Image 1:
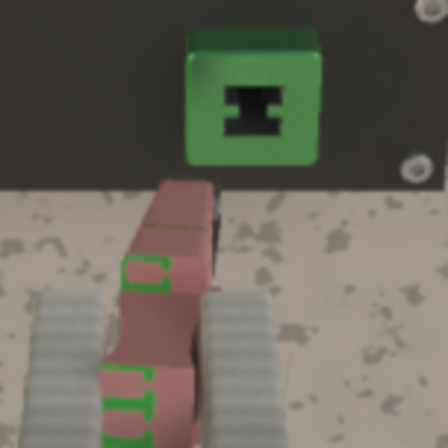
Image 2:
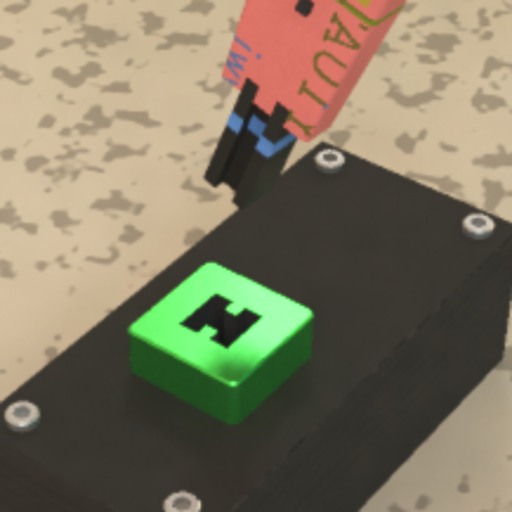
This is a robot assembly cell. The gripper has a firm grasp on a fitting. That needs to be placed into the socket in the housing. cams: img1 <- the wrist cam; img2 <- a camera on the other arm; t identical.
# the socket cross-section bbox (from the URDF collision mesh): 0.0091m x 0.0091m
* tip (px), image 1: [193, 201]
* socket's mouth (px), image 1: [253, 111]
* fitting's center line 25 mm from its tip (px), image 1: [181, 260]
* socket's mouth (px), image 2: [221, 320]
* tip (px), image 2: [237, 184]
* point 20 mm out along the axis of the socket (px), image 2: [221, 215]
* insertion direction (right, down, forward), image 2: [0.00, 0.74, 0.67]
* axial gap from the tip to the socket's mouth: 17.7 mm
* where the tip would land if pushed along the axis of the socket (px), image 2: [237, 275]
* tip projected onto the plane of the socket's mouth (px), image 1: [190, 134]
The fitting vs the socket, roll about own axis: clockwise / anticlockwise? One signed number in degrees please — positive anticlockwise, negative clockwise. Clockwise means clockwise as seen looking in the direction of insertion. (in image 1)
0
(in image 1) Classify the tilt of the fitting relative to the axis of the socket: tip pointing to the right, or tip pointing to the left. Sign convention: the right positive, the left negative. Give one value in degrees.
4
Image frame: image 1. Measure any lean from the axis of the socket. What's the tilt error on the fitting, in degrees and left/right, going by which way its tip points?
4° right
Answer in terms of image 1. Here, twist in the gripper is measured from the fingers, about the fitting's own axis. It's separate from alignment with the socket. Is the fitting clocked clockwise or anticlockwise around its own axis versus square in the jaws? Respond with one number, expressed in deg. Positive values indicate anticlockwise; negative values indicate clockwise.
-1
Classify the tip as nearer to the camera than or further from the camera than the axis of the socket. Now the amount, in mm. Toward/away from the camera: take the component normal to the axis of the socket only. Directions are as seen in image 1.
further, 3.4 mm
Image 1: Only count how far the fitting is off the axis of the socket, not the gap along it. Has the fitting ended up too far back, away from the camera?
Yes
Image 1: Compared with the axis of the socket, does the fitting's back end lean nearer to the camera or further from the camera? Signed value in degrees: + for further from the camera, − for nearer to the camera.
-19
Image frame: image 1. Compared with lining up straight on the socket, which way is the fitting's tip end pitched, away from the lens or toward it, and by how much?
Away from the lens, 19°
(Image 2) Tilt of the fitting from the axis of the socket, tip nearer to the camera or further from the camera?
further
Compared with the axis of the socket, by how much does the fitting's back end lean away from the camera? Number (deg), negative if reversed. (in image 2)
-7
